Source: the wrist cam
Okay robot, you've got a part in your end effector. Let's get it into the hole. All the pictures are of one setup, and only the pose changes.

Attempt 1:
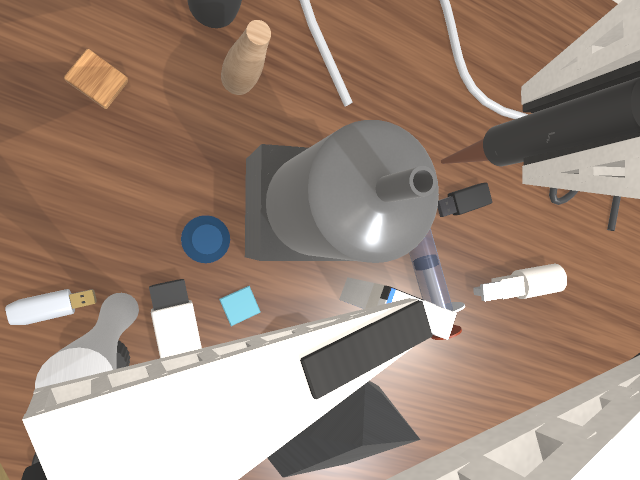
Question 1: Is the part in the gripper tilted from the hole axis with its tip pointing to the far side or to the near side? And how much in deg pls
0°

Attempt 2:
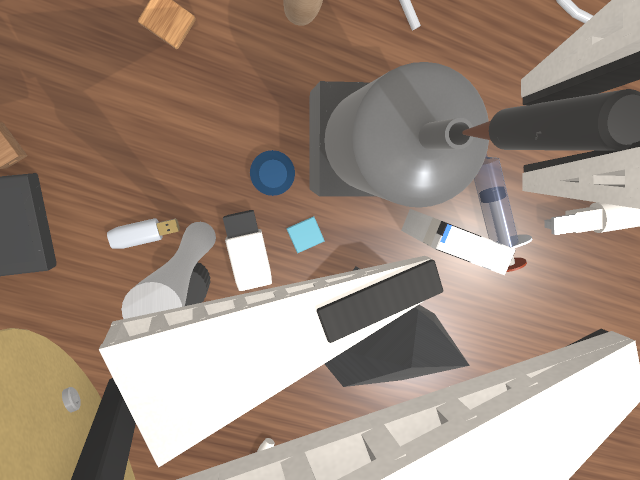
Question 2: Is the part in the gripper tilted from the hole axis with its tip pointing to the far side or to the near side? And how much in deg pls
0°
